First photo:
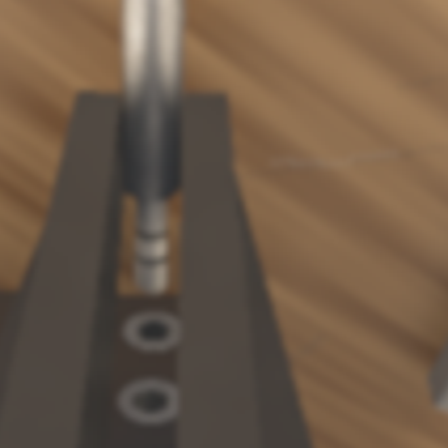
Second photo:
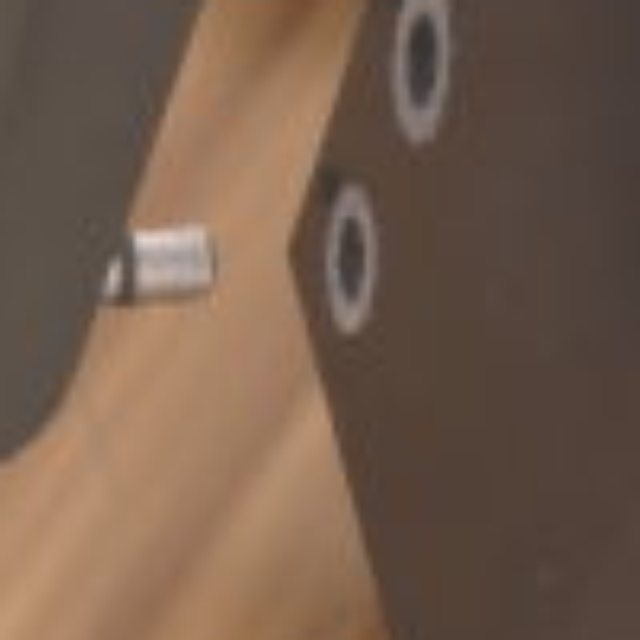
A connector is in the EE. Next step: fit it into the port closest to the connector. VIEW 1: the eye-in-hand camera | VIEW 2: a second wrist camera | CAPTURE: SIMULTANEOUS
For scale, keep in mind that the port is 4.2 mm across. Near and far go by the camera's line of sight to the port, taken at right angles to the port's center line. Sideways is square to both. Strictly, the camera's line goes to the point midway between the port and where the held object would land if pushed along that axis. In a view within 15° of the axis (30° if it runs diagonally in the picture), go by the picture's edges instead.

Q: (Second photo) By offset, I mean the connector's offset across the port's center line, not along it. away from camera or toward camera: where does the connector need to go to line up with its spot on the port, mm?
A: away from camera, 0.9 mm
